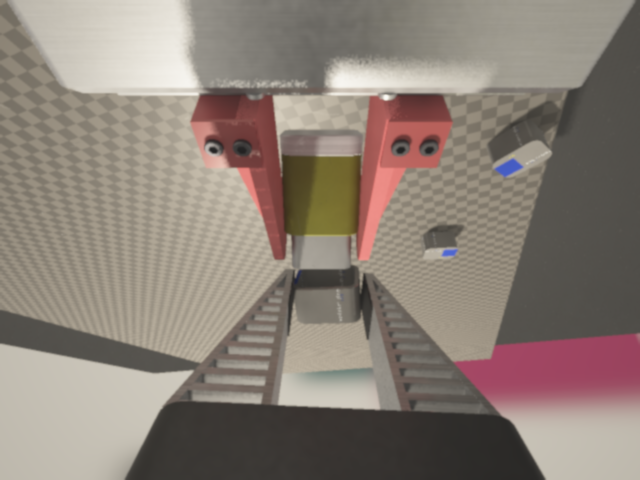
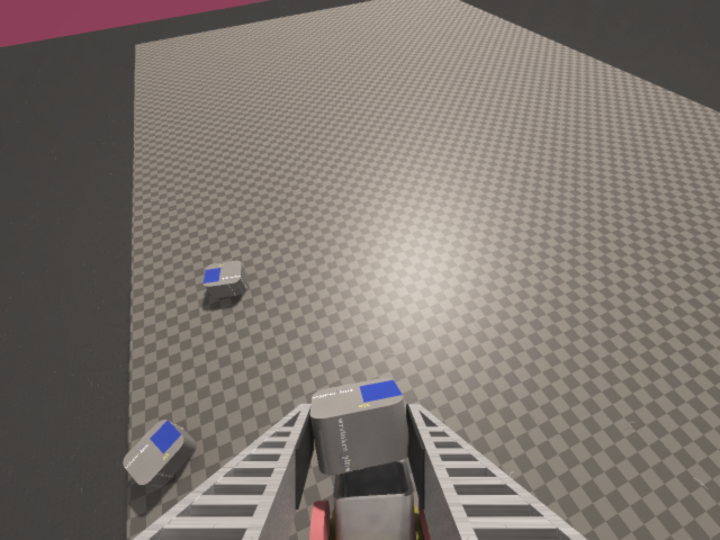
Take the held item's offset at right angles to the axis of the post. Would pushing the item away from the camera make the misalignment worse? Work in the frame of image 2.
Yes
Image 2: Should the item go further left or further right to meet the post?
right
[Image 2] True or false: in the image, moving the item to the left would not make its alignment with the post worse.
False
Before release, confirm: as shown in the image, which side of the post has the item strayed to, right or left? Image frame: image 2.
Left
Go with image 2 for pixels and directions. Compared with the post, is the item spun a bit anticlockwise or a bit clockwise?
anticlockwise
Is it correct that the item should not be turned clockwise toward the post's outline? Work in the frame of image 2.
No
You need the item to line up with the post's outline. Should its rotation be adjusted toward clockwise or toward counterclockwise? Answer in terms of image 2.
It should be adjusted toward clockwise.
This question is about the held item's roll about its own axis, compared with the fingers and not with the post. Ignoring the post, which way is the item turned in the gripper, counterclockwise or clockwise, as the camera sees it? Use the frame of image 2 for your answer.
It's turned counterclockwise in the gripper.
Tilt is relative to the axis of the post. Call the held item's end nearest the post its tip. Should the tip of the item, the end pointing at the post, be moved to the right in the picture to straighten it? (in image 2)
No
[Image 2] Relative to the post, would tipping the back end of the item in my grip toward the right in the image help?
Yes
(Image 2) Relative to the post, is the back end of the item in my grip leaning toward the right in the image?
No
